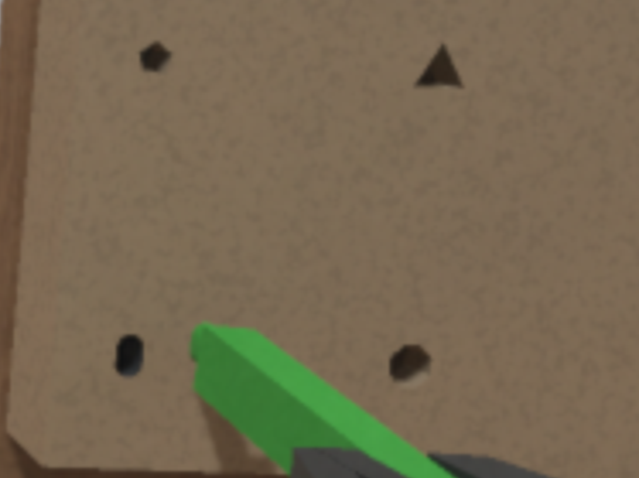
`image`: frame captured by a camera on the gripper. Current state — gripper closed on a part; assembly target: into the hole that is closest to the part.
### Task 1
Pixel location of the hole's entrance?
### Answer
(129, 355)
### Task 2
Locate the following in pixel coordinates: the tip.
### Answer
(202, 342)
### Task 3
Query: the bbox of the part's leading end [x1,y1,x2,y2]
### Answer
[188, 322, 216, 362]
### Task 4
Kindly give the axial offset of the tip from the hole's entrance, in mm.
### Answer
2.2 mm
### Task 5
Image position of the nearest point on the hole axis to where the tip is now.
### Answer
(137, 361)
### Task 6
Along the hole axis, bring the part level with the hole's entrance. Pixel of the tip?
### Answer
(193, 336)
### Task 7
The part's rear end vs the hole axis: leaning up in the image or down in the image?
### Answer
Down
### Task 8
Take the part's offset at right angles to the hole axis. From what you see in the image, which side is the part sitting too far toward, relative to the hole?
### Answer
The right
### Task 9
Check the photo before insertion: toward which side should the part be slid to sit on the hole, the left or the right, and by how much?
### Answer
The left, 6.1 mm
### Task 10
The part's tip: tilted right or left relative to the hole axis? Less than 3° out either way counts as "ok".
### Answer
ok
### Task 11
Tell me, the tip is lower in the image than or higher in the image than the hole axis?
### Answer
Higher
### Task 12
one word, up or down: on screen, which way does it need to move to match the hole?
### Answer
down
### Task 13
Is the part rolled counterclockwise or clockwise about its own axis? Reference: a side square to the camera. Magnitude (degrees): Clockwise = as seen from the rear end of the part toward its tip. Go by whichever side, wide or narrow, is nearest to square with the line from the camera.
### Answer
Counterclockwise, 33°
